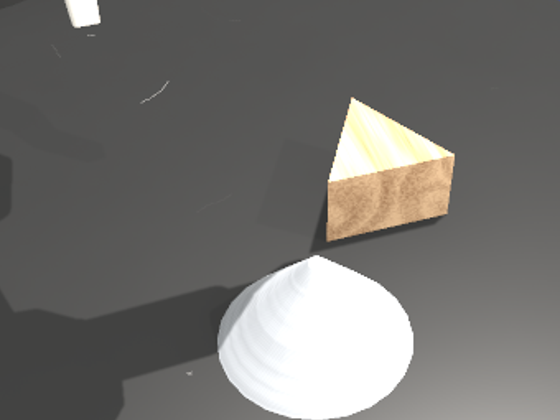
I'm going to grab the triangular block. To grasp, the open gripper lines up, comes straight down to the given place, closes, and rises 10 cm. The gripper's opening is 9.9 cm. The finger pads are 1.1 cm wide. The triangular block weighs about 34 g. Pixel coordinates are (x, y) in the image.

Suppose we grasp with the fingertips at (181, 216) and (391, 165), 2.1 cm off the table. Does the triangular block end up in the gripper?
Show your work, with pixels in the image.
Way in: a finger hits the triangular block at (390, 132).
Answer: No.
